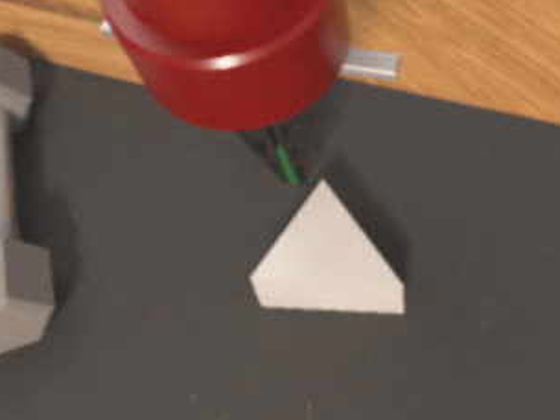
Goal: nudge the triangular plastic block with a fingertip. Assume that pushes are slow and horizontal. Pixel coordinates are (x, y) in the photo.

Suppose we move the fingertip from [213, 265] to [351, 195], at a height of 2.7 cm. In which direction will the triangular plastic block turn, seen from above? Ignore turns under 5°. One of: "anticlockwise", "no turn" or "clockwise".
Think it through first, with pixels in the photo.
In the photo, it goes mostly right.
The center of mass is at [328, 260]. Projected to the push's height, it's at [326, 250].
The push's line passes above the center of mass.
Pushing right, above the center of mass, turns it clockwise.
Answer: clockwise
